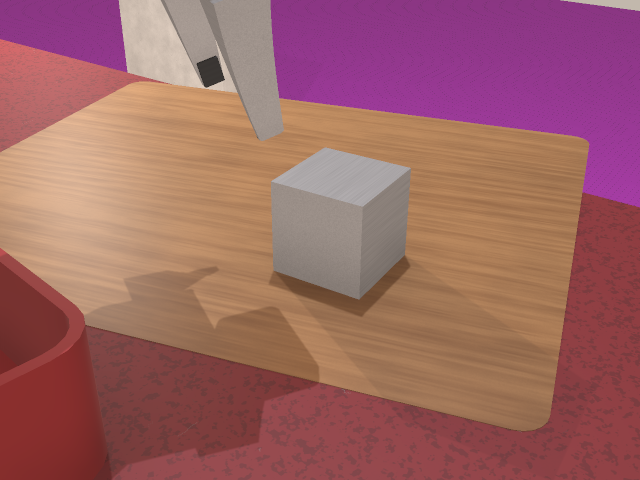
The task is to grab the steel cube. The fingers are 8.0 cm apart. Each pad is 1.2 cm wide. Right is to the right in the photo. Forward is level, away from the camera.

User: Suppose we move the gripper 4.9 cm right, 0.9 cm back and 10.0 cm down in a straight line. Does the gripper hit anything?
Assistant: Yes
